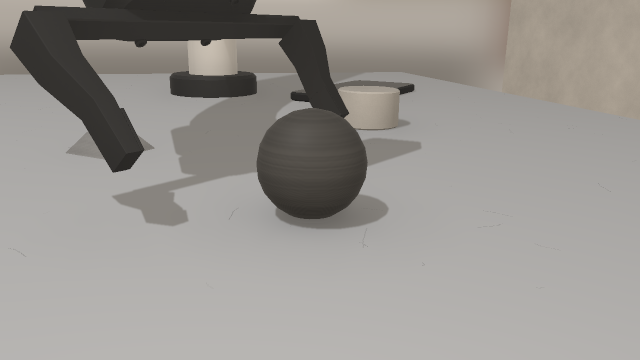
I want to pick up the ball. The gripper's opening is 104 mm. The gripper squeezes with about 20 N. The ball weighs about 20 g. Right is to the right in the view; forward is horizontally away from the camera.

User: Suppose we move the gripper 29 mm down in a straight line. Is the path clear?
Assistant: No.
